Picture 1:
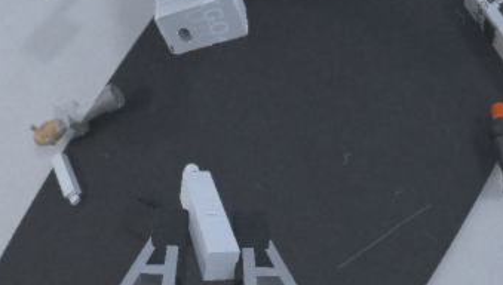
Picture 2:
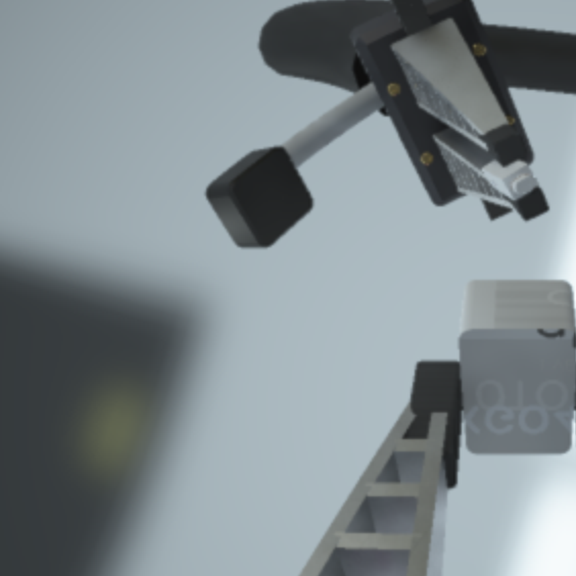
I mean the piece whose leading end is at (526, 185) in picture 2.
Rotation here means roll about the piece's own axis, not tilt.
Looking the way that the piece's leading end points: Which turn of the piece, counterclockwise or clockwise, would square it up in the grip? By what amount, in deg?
7° counterclockwise
